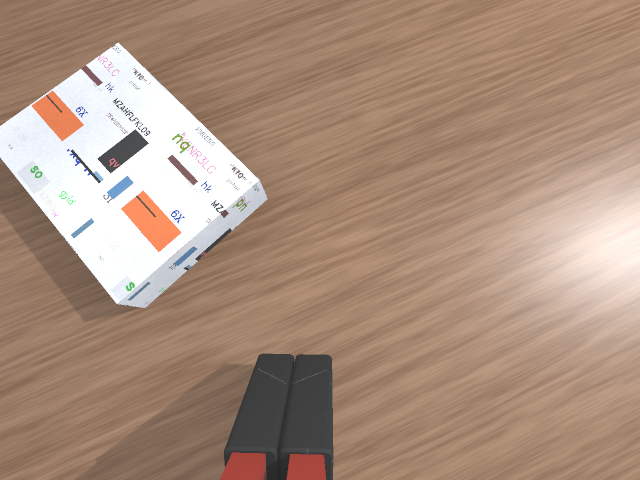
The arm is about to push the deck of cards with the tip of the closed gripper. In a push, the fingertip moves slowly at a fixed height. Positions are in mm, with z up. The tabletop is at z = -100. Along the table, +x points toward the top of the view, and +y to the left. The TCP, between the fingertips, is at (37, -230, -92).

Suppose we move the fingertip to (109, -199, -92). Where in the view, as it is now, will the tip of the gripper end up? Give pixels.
(216, 173)

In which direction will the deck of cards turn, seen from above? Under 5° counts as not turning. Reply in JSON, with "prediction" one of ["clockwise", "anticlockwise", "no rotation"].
{"prediction": "anticlockwise"}

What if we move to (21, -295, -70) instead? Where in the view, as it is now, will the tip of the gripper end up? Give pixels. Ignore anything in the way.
(570, 475)

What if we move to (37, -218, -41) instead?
(192, 425)

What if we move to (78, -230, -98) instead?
(299, 256)
